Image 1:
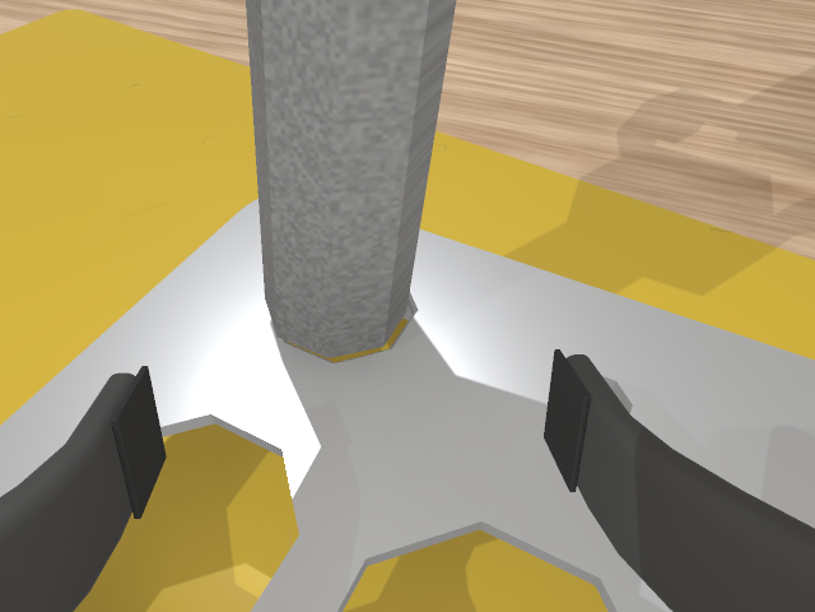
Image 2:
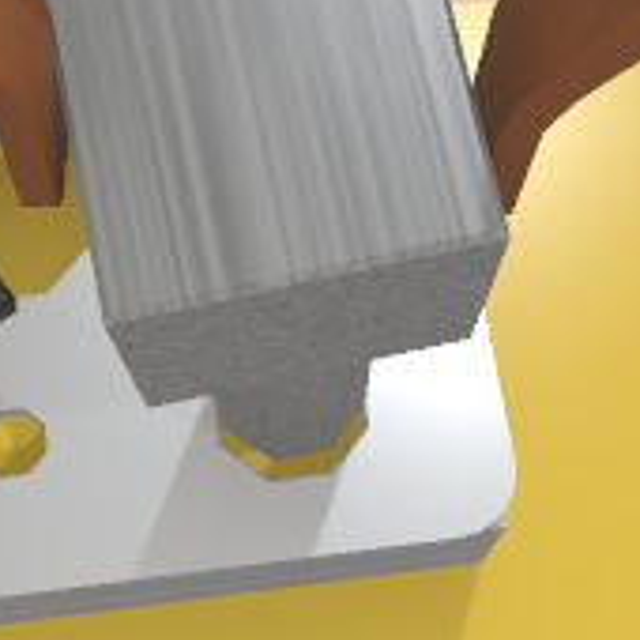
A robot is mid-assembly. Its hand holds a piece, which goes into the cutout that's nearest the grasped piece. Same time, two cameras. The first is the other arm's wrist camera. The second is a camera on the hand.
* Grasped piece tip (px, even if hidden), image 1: (336, 308)
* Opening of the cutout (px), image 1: (345, 305)
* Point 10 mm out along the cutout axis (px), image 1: (342, 276)
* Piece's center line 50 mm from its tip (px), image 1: (345, 111)
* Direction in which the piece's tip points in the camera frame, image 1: [-0.12, 0.72, 0.69]
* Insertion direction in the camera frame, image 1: [0.00, 0.68, 0.74]
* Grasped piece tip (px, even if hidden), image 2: (289, 388)
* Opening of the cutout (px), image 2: (290, 407)
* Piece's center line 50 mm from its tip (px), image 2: (282, 308)
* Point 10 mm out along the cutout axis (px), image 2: (291, 389)
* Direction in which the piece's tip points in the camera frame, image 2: [0.08, 0.16, 0.98]
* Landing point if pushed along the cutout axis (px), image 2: (289, 392)
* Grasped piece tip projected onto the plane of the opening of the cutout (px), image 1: (336, 314)

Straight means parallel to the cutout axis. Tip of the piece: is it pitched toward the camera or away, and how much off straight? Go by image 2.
Away, 7°

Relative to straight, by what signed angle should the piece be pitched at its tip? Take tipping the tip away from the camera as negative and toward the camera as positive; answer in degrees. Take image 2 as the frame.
+7°

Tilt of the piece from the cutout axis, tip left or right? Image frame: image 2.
Right

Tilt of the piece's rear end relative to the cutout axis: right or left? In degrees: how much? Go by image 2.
Left, 3°

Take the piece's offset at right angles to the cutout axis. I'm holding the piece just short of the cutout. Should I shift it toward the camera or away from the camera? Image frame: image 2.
I should shift it toward the camera.

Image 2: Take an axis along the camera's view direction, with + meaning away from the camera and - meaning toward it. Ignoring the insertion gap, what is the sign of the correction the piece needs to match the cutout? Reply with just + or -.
-
